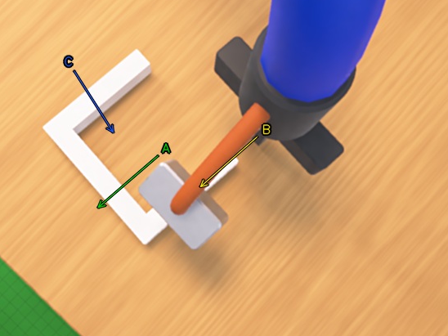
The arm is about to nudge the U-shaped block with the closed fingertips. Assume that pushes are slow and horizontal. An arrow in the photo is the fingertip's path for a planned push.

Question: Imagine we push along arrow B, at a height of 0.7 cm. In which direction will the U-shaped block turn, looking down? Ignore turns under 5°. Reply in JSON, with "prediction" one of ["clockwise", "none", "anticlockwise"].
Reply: {"prediction": "clockwise"}
